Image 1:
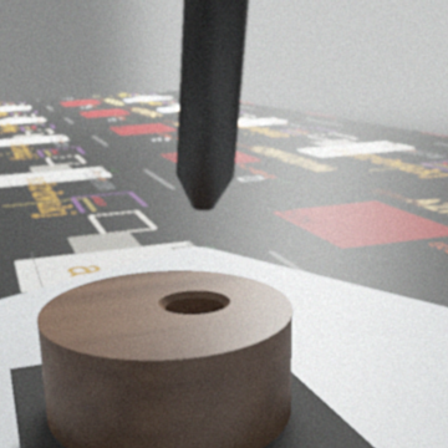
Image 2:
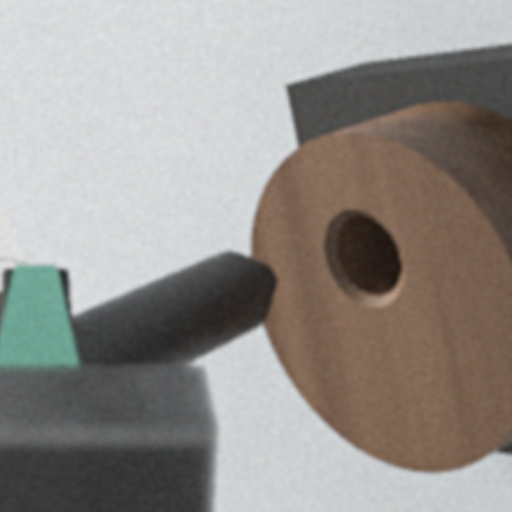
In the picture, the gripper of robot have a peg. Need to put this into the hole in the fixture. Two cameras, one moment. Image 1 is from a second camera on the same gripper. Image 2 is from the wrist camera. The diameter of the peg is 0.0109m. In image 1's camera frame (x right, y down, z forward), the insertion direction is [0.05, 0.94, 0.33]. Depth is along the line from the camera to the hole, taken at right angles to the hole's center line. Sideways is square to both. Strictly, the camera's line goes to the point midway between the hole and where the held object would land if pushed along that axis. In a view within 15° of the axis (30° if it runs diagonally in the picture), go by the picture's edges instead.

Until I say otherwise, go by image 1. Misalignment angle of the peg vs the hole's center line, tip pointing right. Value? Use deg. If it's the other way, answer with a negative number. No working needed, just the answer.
-5
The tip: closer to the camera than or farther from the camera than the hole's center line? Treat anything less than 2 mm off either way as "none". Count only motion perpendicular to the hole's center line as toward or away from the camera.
none
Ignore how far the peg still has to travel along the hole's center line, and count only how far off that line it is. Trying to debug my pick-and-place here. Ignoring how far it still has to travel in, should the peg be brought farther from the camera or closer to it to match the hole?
Closer
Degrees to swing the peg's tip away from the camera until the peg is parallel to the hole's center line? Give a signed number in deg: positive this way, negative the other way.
-11
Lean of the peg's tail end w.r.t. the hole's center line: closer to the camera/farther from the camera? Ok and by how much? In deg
11° closer
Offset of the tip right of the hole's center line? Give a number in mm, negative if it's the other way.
2.2
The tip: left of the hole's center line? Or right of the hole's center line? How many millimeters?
2.2 mm right
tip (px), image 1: (202, 206)
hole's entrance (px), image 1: (194, 302)
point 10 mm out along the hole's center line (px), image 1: (192, 252)
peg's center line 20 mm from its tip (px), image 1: (209, 100)
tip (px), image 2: (263, 278)
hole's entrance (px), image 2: (362, 258)
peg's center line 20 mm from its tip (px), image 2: (173, 321)
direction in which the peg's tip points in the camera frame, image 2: [0.67, -0.16, 0.72]
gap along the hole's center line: 18.7 mm
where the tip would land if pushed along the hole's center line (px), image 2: (356, 241)
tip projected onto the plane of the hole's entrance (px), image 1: (205, 299)
